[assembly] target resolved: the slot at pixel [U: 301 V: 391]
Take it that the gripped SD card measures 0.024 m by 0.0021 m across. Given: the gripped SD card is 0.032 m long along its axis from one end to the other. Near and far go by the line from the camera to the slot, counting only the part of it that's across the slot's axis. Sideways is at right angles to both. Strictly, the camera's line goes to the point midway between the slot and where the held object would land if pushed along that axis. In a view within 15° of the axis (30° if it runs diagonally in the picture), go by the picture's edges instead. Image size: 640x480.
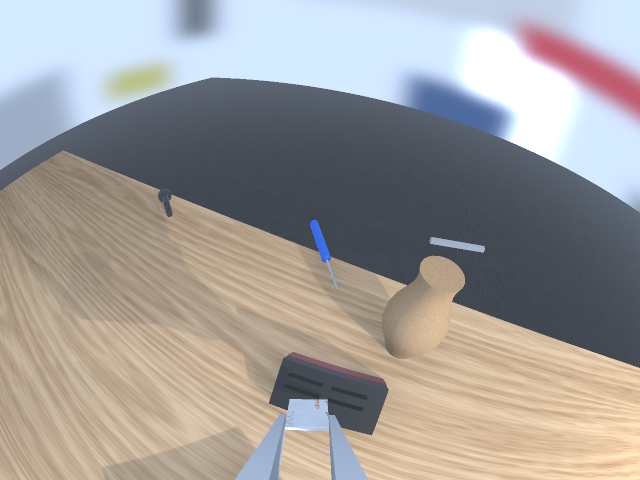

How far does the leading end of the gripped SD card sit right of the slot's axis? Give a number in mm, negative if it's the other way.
7.3
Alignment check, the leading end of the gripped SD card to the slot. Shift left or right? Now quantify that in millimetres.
7.3 mm left
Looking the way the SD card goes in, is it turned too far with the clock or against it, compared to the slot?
Against it
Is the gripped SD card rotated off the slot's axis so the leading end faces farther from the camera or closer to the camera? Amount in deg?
10 deg closer
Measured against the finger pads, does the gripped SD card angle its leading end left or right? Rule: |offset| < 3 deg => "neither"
neither
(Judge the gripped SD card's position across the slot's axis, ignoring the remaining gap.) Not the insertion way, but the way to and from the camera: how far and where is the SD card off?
1.6 mm too far from the camera
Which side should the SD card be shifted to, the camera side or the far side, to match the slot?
The camera side, 1.6 mm.
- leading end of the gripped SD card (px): [308, 400]
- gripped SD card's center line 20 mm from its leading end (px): [307, 417]
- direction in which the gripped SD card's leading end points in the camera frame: [-0.01, 0.02, 1.00]
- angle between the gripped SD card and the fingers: 0 deg
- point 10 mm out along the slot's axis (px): [298, 395]
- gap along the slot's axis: 5.2 mm
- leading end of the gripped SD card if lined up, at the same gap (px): [299, 393]
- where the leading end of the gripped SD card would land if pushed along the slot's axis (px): [309, 398]
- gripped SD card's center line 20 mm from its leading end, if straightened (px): [303, 409]
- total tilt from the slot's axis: 16 deg
